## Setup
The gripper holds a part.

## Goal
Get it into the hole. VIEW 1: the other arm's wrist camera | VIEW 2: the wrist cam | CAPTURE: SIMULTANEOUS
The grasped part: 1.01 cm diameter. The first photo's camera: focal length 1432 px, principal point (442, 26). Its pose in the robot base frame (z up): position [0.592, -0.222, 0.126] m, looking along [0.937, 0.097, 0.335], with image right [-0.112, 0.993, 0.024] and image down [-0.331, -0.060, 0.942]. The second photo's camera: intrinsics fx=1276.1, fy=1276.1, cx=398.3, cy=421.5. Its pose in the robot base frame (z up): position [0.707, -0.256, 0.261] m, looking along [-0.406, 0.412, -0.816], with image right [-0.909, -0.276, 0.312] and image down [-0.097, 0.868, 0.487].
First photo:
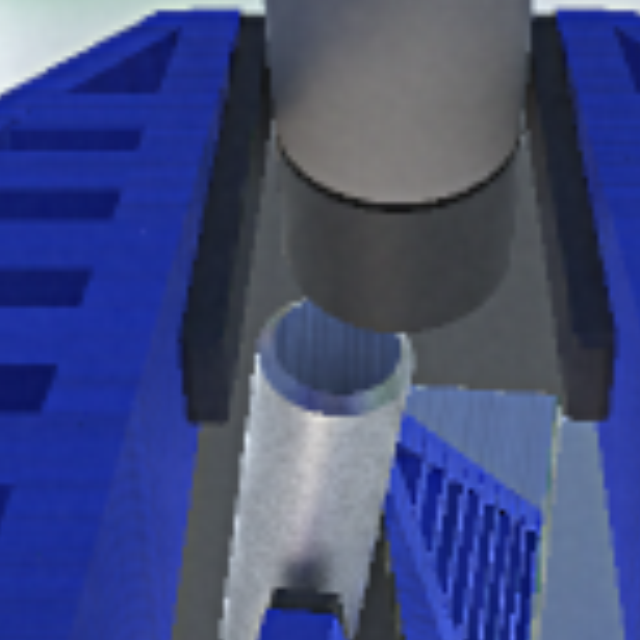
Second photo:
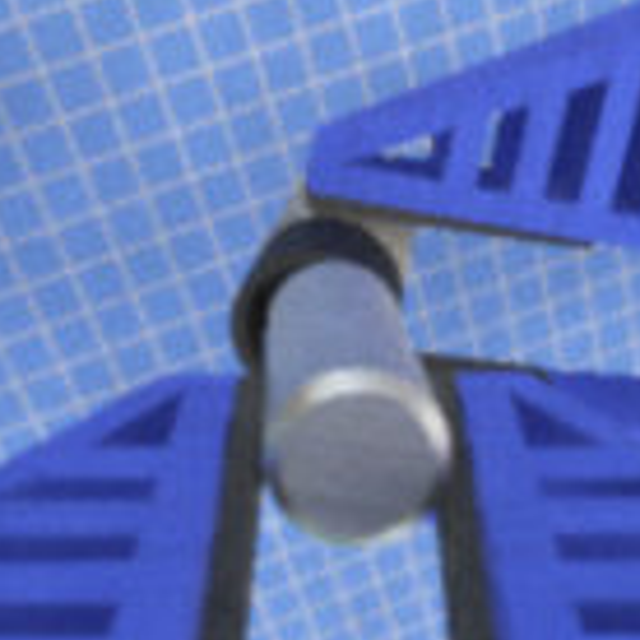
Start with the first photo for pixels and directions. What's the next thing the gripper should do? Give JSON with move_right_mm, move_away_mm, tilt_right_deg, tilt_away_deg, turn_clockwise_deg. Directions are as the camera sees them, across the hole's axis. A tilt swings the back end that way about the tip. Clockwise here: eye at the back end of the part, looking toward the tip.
{"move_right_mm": 4.0, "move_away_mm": 2.0, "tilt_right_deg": 8, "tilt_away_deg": 7, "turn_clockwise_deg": 0}
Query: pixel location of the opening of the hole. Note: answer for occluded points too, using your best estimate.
(398, 238)
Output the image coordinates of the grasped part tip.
(337, 344)
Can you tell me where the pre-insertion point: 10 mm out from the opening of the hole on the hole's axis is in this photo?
(398, 335)
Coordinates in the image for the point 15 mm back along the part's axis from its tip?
(312, 491)
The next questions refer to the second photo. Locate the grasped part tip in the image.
(333, 324)
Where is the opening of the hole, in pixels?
(312, 330)
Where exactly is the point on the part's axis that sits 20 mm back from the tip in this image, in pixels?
(346, 398)
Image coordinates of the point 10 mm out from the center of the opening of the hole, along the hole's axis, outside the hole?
(295, 375)
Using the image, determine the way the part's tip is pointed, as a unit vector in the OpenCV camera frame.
[-0.09, -0.30, 0.95]
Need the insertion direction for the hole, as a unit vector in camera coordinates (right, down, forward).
[0.06, -0.41, 0.91]
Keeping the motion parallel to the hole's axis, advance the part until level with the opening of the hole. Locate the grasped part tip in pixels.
(344, 292)
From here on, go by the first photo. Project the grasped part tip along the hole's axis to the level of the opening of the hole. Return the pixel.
(333, 266)
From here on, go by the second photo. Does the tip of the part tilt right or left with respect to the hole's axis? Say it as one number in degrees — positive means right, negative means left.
-6
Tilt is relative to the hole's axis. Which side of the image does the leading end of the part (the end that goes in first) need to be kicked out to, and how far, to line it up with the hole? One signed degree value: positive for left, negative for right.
-6°
